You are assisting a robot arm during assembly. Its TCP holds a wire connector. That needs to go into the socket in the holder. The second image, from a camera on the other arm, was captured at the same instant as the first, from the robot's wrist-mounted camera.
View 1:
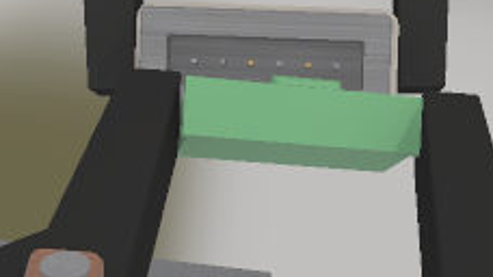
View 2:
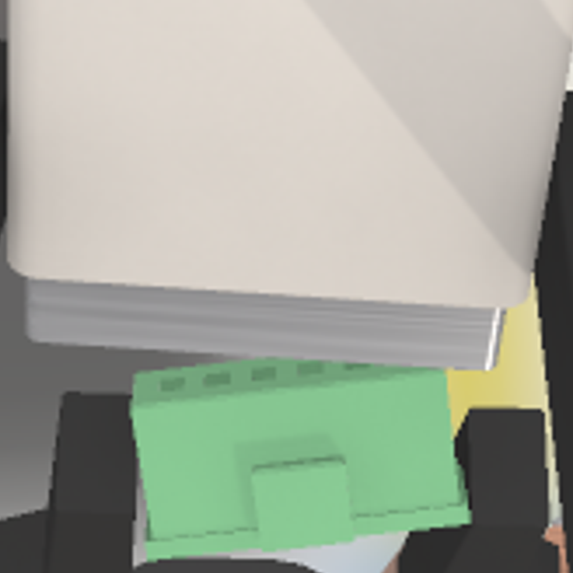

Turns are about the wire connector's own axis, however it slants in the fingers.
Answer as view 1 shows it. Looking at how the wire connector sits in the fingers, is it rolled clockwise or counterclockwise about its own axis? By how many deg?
Counterclockwise, 2.0 degrees

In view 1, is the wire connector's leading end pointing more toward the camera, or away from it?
Away
